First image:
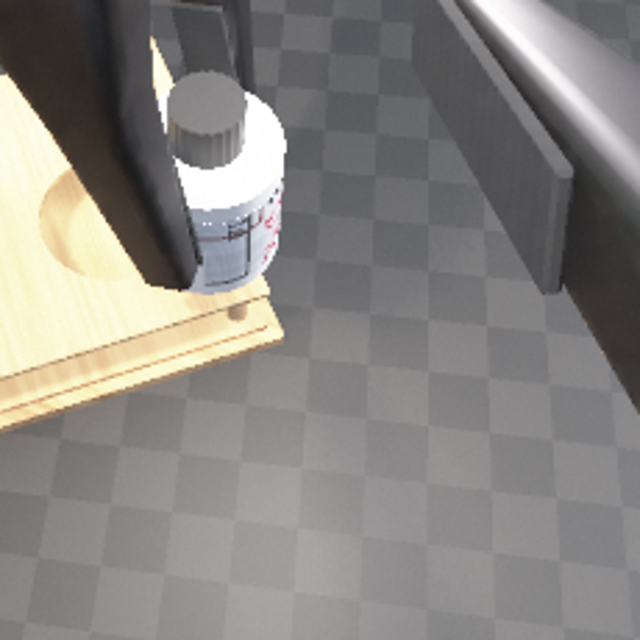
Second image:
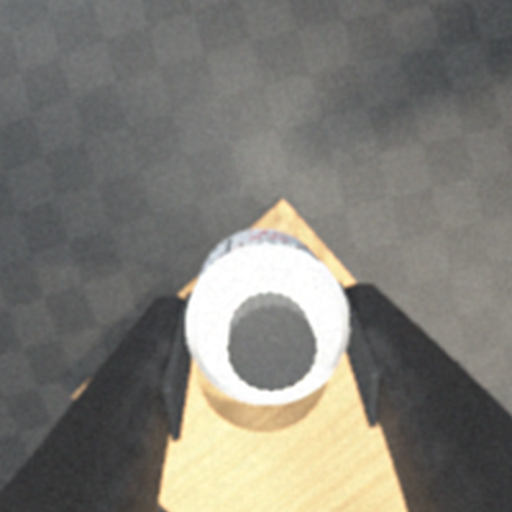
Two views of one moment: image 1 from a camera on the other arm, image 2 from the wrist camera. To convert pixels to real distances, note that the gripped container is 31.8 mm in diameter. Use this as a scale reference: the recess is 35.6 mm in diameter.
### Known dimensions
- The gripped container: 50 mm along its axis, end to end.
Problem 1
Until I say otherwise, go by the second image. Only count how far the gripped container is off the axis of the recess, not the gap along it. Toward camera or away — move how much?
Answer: 23.1 mm away from the camera.
